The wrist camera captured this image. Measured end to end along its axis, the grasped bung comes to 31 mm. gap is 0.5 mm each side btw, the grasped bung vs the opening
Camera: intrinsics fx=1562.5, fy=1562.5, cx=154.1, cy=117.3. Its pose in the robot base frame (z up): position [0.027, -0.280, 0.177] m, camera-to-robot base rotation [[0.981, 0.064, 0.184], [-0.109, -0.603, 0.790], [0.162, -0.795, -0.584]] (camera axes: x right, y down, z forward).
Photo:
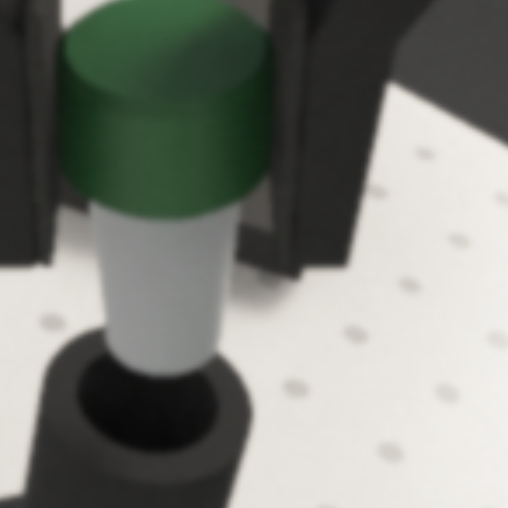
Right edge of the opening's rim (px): (218, 414)
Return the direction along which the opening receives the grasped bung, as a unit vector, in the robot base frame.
[0.00, 0.00, -1.00]
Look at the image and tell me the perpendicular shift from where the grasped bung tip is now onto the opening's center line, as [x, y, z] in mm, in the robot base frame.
[-0.1, 0.0, 0.0]
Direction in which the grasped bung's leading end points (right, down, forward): [0.00, 0.81, 0.59]
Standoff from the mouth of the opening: 0.9 cm
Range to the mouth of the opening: 14.8 cm
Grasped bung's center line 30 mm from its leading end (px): (165, 56)
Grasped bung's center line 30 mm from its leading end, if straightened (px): (227, 60)
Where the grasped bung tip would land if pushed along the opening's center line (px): (149, 398)
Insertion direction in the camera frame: [-0.16, 0.80, 0.58]
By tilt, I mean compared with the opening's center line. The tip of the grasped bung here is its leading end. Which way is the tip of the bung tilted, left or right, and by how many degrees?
Right, 9 degrees
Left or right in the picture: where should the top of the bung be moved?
Right
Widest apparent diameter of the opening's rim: 144 px
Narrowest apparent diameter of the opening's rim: 104 px
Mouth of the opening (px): (148, 398)
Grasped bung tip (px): (164, 332)
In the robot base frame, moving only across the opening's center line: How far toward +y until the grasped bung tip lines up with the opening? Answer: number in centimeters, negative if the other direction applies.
0.0
